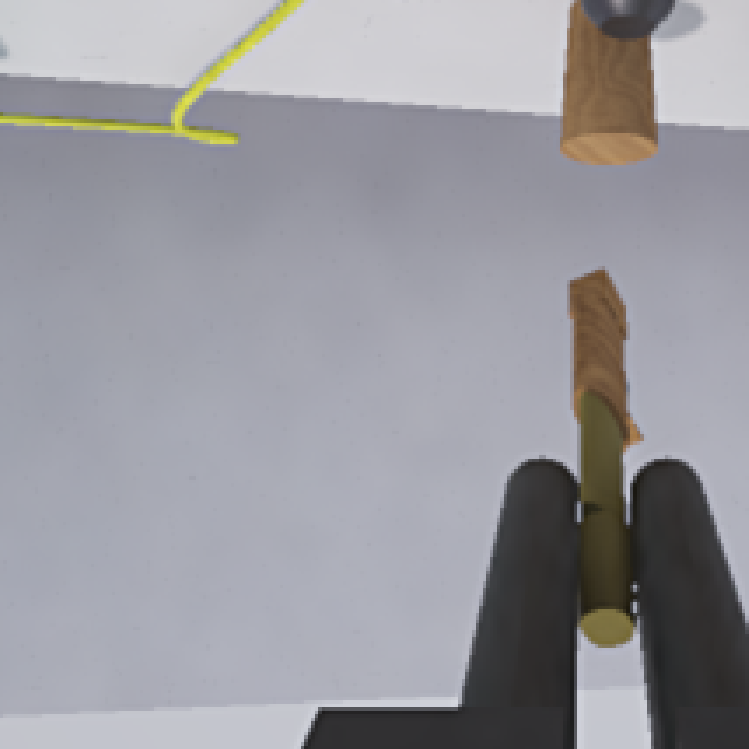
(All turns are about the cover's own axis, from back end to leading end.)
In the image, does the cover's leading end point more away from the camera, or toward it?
Away
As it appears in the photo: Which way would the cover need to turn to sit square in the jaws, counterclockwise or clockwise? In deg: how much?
26° clockwise
